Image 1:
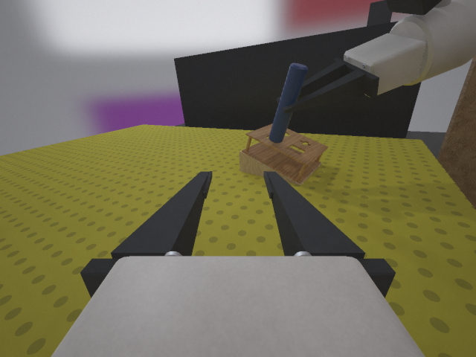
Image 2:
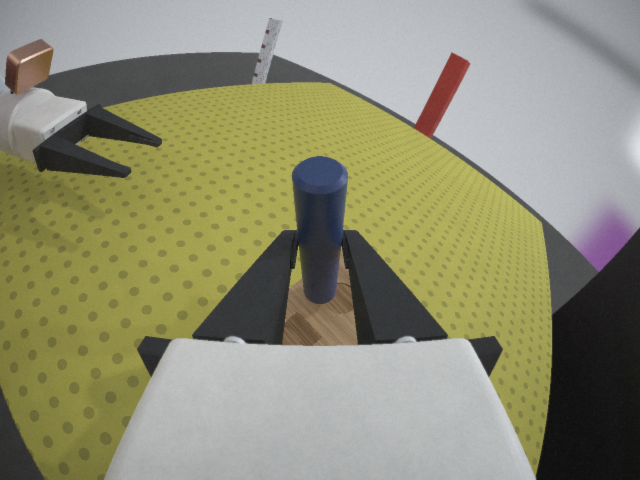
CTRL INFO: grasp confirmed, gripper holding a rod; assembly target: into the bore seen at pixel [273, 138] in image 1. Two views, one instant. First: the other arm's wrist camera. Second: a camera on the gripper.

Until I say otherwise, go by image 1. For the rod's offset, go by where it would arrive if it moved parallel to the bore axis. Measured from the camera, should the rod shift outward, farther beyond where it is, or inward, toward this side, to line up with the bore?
Outward
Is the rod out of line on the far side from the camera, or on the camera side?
On the camera side, 13.4 mm.
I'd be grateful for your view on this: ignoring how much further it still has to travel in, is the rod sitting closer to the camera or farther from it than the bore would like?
closer
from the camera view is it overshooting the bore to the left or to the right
to the right
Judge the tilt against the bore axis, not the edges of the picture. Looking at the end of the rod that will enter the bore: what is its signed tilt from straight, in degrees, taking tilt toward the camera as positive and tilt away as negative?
-5°
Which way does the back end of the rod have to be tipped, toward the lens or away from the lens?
Away from the lens
